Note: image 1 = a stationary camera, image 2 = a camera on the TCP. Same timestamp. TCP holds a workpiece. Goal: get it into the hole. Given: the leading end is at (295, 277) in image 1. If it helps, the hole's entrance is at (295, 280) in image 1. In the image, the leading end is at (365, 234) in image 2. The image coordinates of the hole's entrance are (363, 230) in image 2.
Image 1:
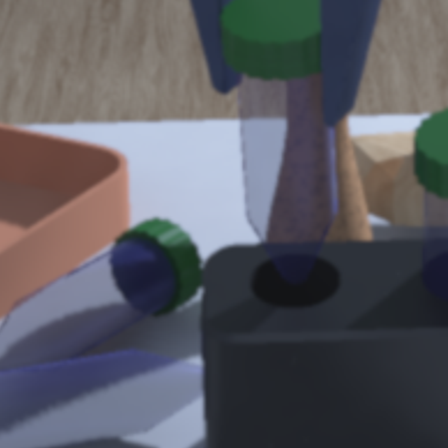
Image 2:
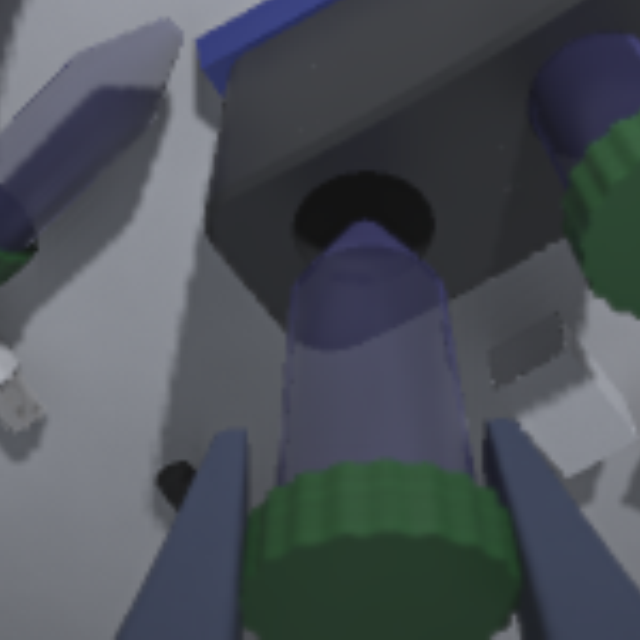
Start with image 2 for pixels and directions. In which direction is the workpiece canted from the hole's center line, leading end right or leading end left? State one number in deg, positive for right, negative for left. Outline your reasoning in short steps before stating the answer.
Leading end at (365, 234)
50 mm back along its center line: (372, 425)
If it were straight, that would be at (387, 423)
The difference has a component of 15.1 px left
At about 7.71 px/mm, that's 15.1 / 7.71 = 2.0 mm
Its rear end leans asin(2.0 / 50) = 2° that way, so its leading end points right
Answer: 2
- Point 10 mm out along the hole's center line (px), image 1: (294, 250)
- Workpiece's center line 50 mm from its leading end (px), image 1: (286, 121)
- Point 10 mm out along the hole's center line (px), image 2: (367, 260)
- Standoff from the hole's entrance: 1.3 mm
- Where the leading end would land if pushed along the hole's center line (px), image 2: (364, 230)
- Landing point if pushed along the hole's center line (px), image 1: (295, 281)

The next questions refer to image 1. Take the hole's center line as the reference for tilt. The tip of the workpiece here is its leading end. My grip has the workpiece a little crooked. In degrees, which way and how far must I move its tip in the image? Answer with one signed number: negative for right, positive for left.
2°

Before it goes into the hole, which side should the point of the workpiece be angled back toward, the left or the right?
It should be angled back toward the left.
